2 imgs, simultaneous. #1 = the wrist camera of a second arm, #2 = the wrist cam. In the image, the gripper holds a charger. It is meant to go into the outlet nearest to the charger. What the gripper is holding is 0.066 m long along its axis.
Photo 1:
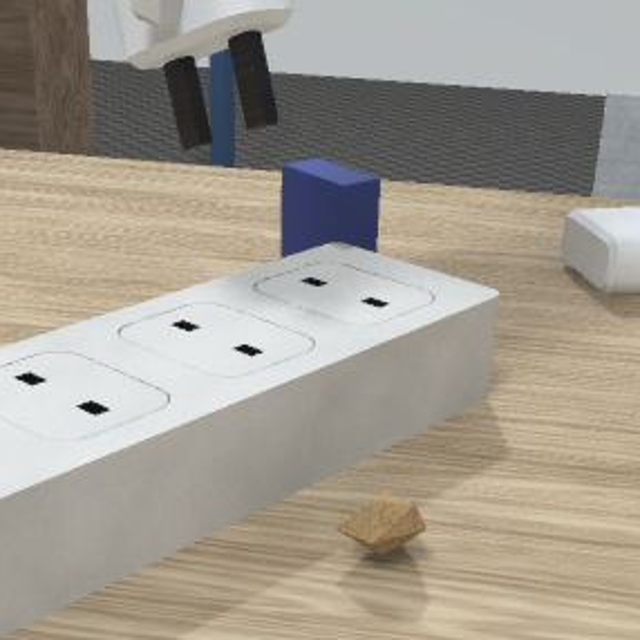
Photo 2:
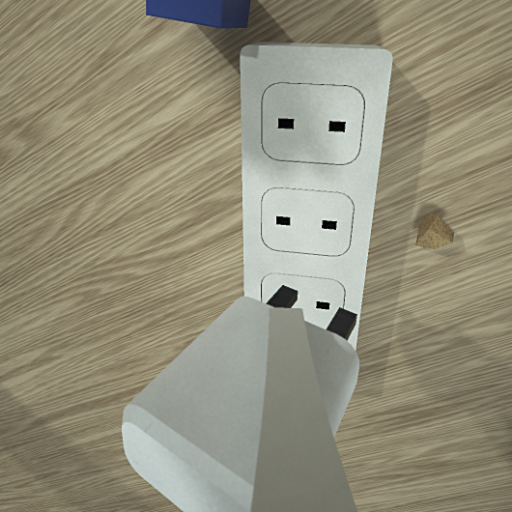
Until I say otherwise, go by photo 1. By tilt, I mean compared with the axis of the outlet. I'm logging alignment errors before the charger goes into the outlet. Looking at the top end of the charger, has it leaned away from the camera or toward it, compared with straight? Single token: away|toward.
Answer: away
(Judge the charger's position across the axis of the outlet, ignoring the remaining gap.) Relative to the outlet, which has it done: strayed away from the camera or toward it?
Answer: toward
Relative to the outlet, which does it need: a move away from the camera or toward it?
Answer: away
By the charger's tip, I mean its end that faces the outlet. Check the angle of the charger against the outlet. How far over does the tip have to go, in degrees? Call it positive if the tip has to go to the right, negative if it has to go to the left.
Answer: -13°
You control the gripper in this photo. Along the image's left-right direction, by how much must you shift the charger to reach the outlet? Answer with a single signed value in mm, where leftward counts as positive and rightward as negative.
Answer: +3.5 mm
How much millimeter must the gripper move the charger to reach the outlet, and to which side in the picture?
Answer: 3.5 mm to the left
